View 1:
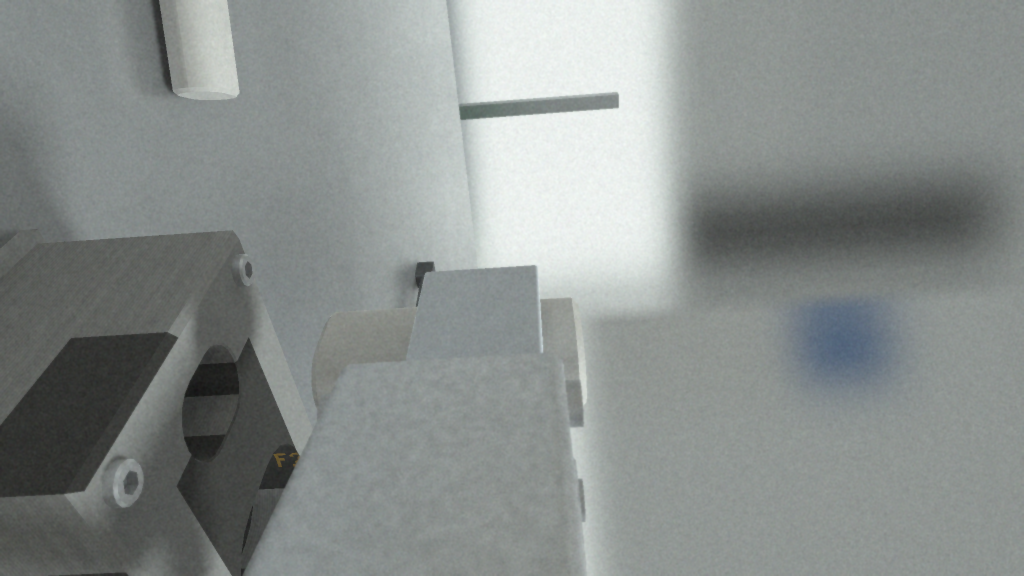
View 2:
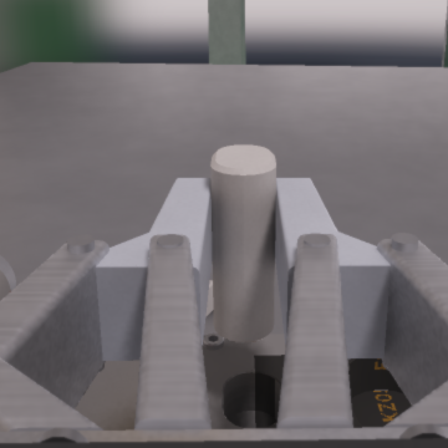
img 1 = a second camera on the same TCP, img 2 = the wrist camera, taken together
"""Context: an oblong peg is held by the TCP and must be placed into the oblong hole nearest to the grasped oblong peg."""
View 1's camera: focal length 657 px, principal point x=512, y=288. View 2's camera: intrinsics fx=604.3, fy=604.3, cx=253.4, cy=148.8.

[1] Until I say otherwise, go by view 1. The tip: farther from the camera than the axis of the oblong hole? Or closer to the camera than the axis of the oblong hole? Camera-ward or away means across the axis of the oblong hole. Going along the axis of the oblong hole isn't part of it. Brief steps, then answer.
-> View 1: tip at x=328, y=366, oblong hole at x=214, y=400
View 2: tip at x=243, y=321, oblong hole at x=253, y=397
Let g be the gap along the axis, d the offset away from view 1's camera, and s the offset downward in view 1
s ≈ -4.6 mm
In view 1 it looks 17.6 mm out along the axis: 0.89 g + 0.46 d + 0.01 s = 17.6
In view 2 it looks -2.3 mm across the axis (right is positive): 0.67 d + 0.74 s = -2.3
Solving: g = 19.0 mm, d = 1.6 mm
Answer: Farther
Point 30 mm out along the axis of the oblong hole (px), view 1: x=391, y=390
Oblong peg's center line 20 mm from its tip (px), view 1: x=445, y=359
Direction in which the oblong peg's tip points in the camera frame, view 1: [-1.00, 0.06, 0.04]
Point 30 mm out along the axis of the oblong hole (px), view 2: x=253, y=290
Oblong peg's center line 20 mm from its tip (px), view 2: x=243, y=247
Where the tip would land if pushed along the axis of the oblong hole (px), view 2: x=244, y=386
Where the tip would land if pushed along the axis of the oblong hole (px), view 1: x=219, y=372
